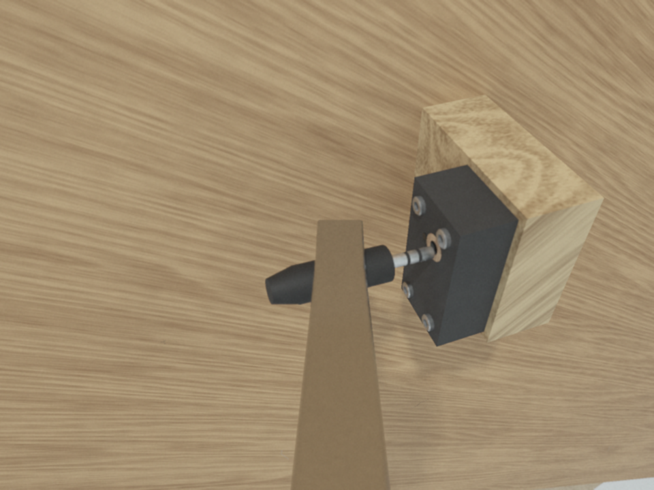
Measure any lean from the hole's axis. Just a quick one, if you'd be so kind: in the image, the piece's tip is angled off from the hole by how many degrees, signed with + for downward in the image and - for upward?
+1.7°

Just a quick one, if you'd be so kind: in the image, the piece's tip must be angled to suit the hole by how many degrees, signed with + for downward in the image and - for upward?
-1.7°

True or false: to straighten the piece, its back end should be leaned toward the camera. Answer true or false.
false

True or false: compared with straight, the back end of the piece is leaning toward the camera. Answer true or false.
true

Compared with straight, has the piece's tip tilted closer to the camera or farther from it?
Farther from the camera.

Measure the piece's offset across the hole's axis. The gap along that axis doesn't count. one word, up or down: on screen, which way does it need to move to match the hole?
up
